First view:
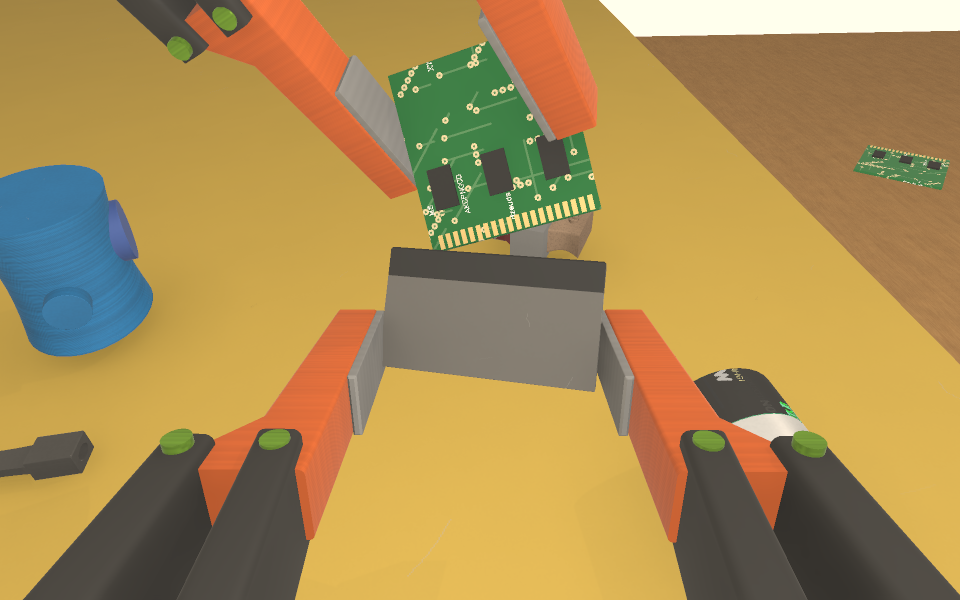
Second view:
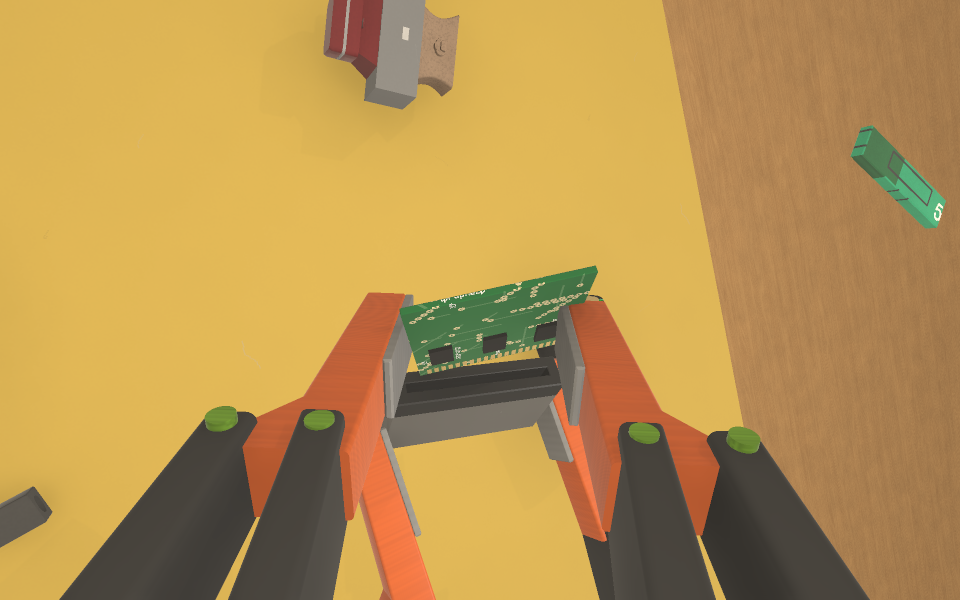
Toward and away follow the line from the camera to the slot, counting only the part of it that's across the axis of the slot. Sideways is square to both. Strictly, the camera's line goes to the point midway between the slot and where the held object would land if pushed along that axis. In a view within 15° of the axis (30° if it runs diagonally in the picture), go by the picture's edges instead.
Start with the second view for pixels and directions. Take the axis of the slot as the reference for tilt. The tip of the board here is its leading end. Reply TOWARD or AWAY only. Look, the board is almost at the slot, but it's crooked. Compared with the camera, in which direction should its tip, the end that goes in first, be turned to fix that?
TOWARD

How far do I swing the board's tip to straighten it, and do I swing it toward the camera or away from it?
20°, toward the camera

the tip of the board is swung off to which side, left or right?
right

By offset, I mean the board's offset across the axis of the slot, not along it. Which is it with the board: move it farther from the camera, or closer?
Move it closer to the camera, 4 mm.

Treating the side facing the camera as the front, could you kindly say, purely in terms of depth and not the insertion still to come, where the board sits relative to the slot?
Behind it

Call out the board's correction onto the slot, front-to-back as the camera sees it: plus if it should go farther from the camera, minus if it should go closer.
-4 mm

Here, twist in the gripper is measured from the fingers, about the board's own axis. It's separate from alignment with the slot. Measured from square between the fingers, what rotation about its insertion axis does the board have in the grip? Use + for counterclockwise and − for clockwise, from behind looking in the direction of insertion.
16°

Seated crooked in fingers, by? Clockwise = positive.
-16°

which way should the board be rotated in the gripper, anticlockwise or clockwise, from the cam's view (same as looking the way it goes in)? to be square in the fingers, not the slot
clockwise
